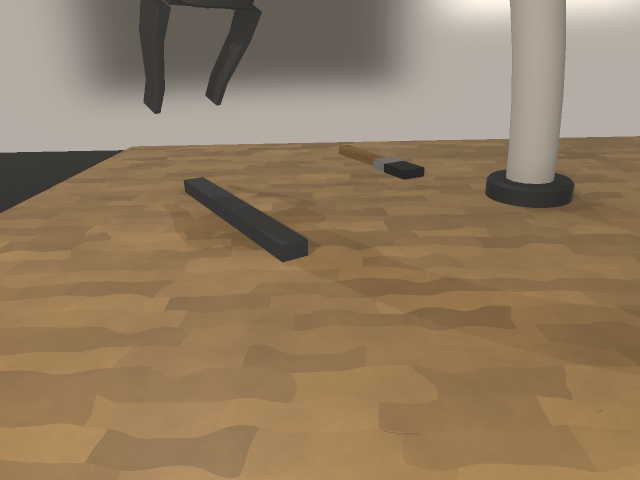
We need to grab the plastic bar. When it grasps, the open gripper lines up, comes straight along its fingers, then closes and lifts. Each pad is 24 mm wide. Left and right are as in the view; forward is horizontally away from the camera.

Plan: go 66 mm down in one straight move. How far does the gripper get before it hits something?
All the way
